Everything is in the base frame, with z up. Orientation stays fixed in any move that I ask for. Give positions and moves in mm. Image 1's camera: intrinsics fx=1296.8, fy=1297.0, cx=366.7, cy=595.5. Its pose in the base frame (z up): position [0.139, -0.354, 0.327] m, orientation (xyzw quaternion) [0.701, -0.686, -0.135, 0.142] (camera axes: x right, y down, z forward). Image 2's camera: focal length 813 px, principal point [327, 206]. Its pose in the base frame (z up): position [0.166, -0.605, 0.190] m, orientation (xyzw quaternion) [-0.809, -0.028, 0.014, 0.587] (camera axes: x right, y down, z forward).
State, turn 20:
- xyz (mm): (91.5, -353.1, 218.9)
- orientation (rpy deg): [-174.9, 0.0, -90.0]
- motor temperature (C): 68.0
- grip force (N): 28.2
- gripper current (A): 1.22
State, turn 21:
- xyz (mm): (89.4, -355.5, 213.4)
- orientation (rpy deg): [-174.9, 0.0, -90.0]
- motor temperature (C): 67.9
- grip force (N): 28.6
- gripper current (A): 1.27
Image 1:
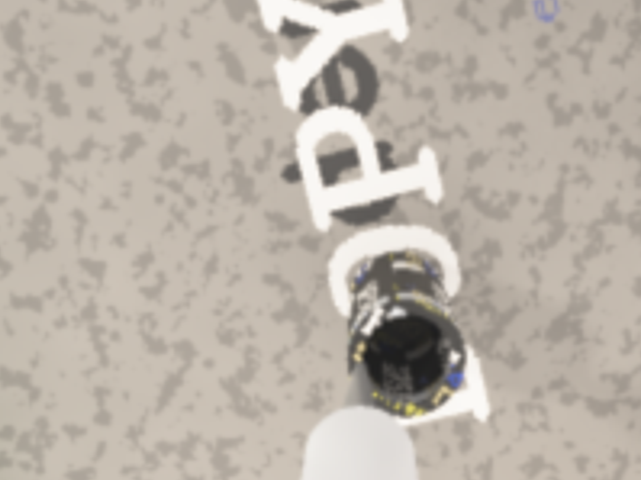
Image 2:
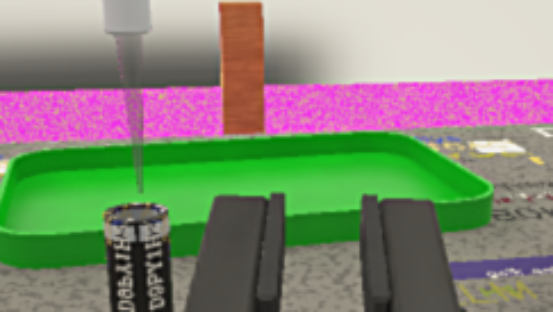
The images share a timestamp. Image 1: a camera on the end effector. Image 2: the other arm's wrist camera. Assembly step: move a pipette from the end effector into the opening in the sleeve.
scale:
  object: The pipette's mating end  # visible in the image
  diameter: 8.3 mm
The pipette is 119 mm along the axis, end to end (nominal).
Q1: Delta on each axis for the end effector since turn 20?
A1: (-2.1, -2.4, -5.5)
